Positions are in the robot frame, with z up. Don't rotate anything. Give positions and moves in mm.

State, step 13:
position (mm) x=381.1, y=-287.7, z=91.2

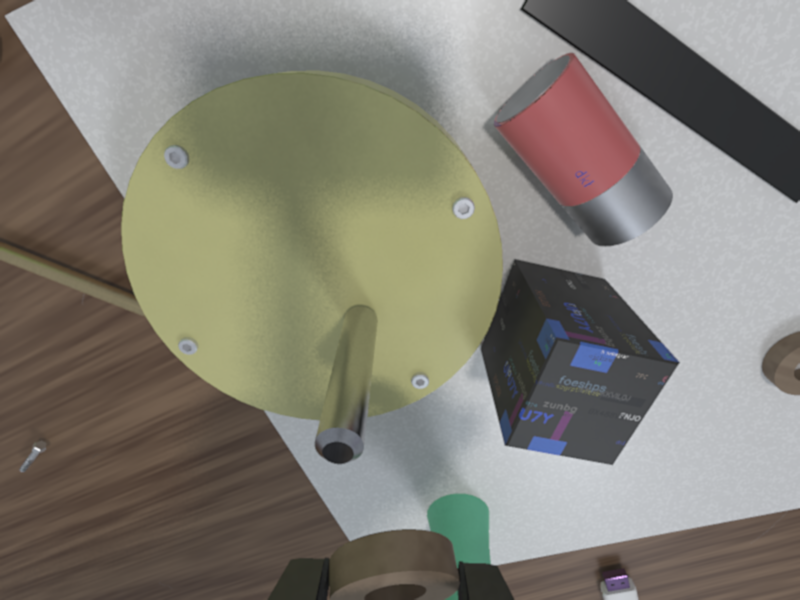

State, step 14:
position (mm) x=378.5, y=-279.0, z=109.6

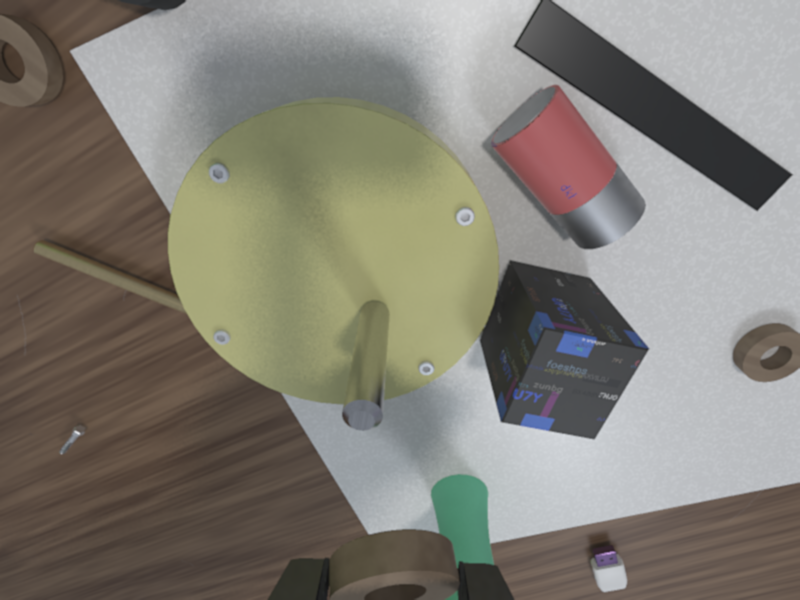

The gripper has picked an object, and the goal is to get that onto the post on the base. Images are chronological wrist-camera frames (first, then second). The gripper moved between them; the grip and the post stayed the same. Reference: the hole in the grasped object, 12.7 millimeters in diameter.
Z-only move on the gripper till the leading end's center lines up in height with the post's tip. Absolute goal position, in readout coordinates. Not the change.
x=378.5, y=-279.0, z=80.4

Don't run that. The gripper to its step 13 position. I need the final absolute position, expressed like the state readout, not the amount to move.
x=381.1, y=-287.7, z=91.2
